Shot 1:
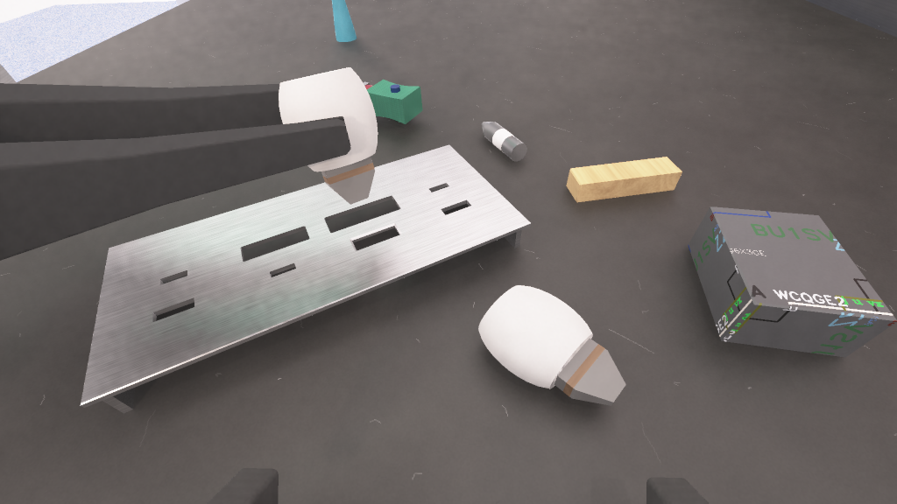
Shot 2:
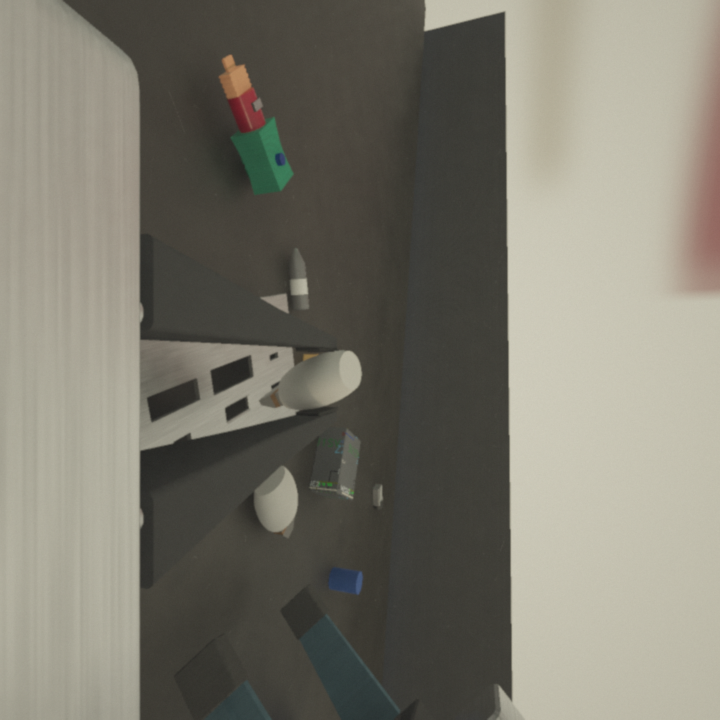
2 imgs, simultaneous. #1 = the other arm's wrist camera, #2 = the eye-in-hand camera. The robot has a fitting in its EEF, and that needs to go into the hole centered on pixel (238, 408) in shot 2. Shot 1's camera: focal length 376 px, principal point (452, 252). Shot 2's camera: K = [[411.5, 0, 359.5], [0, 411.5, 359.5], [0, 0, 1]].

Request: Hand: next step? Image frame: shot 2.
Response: Tilt the fitting's back end 17° down in the image and 7° farther from the camera, pivoting on its tip. Turn it 7° clockwise, as seen from its back end. Shift the fitting 5.2 mm down in the image and 4.3 mm farther from the camera. Then slide it straight in.
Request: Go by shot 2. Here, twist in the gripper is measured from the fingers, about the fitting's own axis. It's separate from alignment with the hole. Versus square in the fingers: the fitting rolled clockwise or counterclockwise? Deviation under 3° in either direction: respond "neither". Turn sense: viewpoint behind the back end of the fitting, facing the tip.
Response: counterclockwise
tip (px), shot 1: (358, 200)
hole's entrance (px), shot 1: (375, 236)
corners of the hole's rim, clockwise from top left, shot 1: (351, 239), (394, 224), (400, 233), (356, 249)
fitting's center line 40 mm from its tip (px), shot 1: (325, 101)
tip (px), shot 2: (263, 399)
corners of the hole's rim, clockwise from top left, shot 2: (225, 408), (248, 395), (250, 408), (227, 422)
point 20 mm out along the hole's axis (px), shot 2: (273, 410)
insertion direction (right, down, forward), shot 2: [-0.95, 0.00, 0.31]
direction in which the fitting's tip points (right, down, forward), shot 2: [-0.88, 0.30, 0.37]
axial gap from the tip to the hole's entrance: 16.9 mm
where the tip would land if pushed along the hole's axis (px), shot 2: (234, 398)
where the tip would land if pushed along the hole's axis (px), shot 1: (366, 229)
